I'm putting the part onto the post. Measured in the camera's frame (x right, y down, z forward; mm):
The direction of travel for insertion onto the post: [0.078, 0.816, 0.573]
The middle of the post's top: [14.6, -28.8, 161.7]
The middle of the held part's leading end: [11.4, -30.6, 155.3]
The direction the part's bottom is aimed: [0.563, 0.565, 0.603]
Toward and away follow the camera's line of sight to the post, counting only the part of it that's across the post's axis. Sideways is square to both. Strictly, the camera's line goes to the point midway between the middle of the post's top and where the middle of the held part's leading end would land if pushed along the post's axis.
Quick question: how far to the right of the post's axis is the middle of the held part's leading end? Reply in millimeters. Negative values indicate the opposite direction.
-3

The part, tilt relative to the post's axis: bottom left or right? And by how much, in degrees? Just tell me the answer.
right, 29°

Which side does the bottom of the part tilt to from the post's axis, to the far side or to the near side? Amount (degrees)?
far side, 13°

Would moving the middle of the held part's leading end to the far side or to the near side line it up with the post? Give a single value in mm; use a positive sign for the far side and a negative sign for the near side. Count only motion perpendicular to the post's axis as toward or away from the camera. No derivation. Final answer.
4
